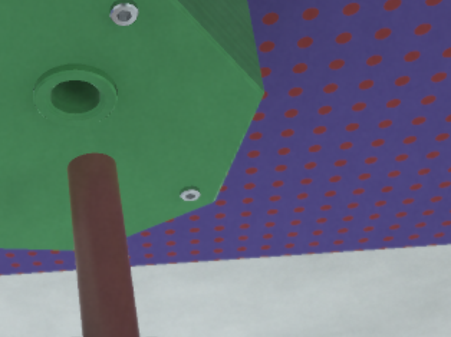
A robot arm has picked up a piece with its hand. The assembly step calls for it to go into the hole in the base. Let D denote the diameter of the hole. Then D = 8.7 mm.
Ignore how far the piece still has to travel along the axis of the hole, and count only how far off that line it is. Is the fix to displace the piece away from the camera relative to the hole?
No
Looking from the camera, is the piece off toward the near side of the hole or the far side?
Far side
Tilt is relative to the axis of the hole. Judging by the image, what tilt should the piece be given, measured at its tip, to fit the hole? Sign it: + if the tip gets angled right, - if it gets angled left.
5°
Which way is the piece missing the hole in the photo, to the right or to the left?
It's missing it to the right.
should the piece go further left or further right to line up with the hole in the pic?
further left
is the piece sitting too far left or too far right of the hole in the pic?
too far right
